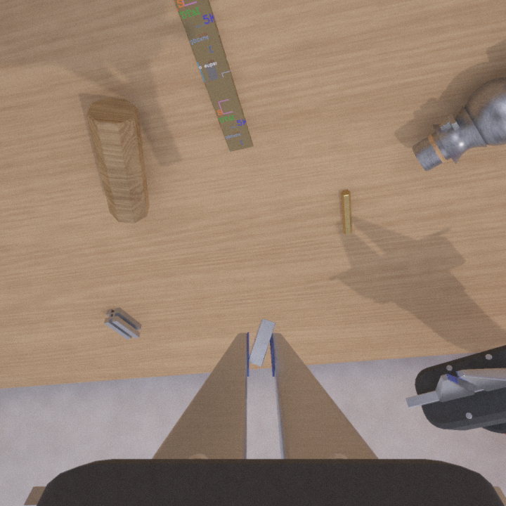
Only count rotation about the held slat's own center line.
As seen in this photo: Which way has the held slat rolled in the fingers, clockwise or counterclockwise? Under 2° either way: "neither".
Clockwise

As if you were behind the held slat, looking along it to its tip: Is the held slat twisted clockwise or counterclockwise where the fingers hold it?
Clockwise

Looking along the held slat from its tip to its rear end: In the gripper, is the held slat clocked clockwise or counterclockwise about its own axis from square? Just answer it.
Counterclockwise

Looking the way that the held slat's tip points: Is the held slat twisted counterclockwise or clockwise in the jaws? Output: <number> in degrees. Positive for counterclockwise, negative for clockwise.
-19

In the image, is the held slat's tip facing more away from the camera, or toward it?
Away
